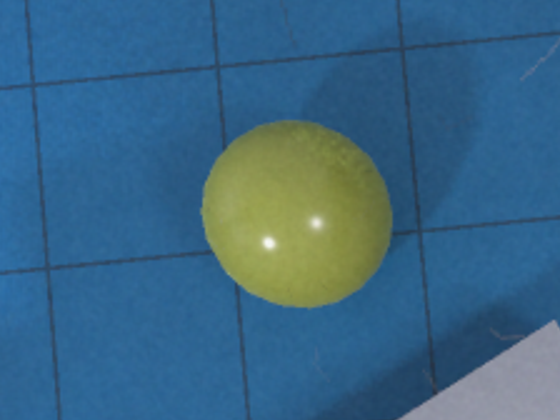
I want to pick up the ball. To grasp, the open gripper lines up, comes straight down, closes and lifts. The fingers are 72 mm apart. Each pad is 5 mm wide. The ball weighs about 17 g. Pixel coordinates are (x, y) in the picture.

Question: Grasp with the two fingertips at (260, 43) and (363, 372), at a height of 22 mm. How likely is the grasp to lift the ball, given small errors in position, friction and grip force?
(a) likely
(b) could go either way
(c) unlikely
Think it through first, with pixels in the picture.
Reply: Way in: clear.
The fingers overlap it by 16 mm from their tips.
Width at the pads: 36 mm
Once gripped, the pads press on it about 15° from head-on.
Weight: about 17 g
Center of mass: (299, 216), 4 mm horizontally from the middle of where it's gripped
The pads can hold that.
Answer: a
